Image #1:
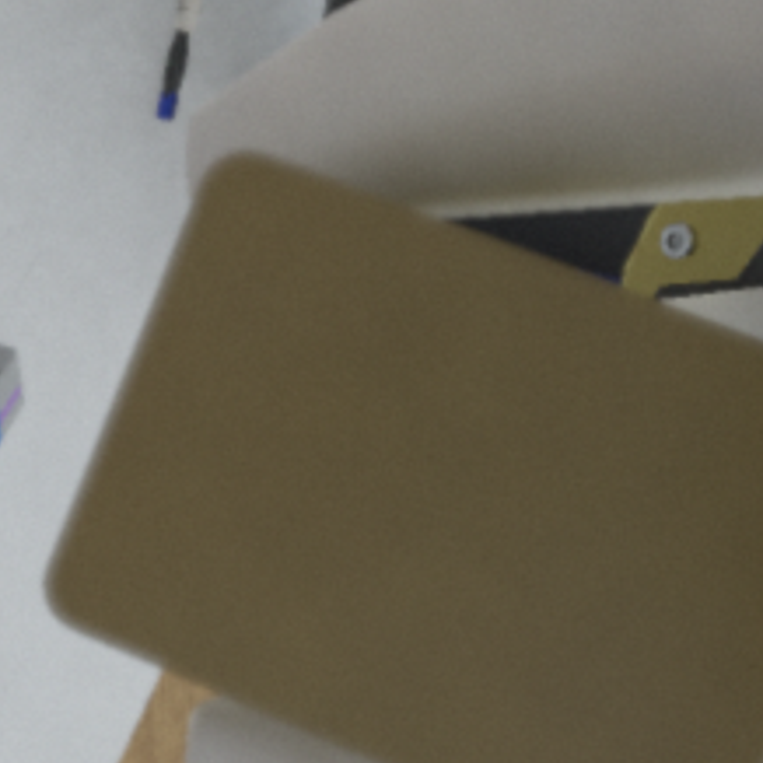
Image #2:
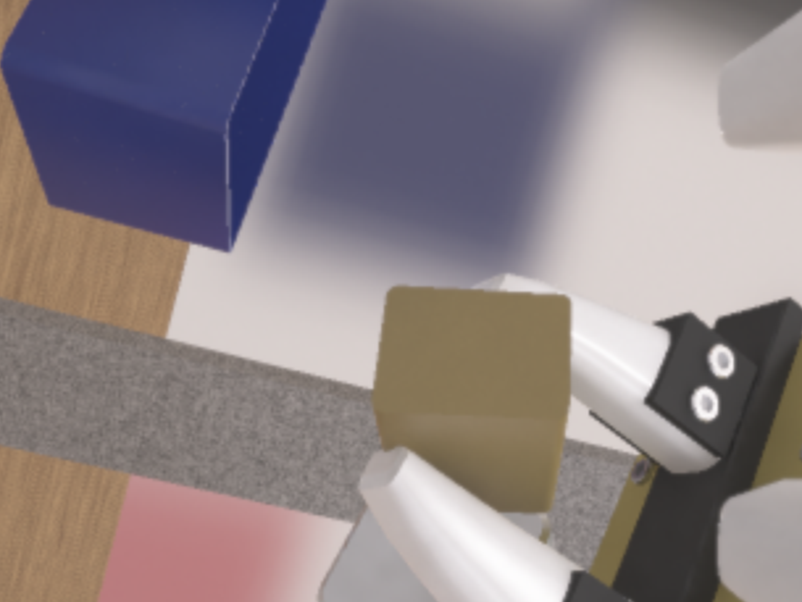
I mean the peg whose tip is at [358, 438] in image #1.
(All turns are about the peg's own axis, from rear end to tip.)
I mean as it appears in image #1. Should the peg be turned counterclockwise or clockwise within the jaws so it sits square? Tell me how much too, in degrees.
counterclockwise, 22 deg
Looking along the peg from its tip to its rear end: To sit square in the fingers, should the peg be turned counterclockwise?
no
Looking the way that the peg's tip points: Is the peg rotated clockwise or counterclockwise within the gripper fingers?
clockwise
